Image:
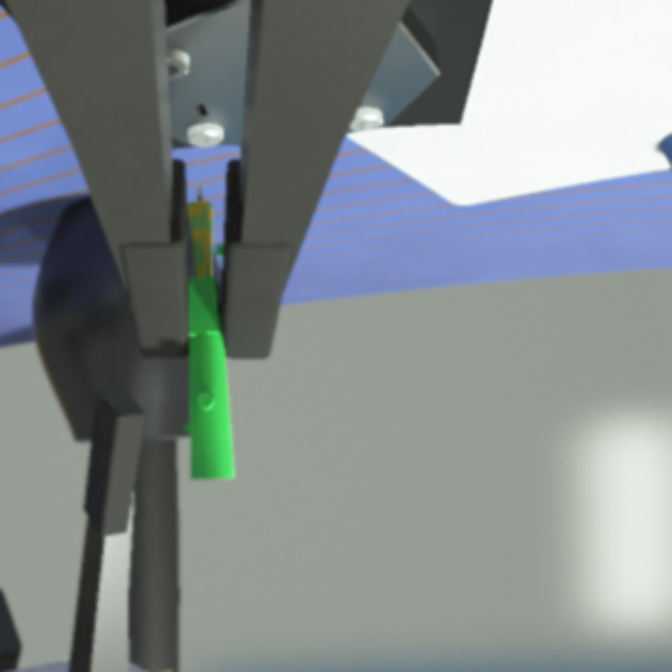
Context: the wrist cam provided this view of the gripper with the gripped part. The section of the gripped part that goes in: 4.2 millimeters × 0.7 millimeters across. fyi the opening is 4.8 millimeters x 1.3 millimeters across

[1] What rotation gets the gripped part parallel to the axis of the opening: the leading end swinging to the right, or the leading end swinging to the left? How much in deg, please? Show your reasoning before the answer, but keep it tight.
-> Leading end at (199, 184)
50 mm back along its center line: (212, 470)
If it were straight, that would be at (214, 470)
The difference has a component of 2.1 px to the left
At about 5.97 px/mm, that's 2.1 / 5.97 = 0.4 mm
Its tail end leans asin(0.4 / 50) = 0° that way
=> 0°

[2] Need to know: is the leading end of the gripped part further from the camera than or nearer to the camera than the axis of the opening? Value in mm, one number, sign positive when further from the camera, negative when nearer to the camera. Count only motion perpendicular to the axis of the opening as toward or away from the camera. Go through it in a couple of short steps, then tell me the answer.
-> Leading end at (199, 184), opening at (201, 110)
Gap along the axis ≈ 16.0 mm
Pushed straight in, it lands at (195, 103)
Its miss has a component of 7.4 px nearer to the camera
Scale that way ≈ 2.37 px/mm
Offset = 7.4 / 2.37 = 3.1 mm
=> -3.1

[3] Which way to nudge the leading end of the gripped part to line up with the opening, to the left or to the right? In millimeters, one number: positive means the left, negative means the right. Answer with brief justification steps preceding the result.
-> Leading end at (199, 184), opening at (201, 110)
Gap along the axis ≈ 16.0 mm
Pushed straight in, it lands at (195, 103)
Its miss has a component of 5.9 px to the left
Scale that way ≈ 5.49 px/mm
Offset = 5.9 / 5.49 = 1.1 mm
=> -1.1
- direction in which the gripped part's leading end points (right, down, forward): [-0.04, -1.00, -0.01]
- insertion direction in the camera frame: [-0.05, -1.00, 0.01]
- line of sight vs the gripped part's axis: 70°
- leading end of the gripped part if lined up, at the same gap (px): (206, 189)
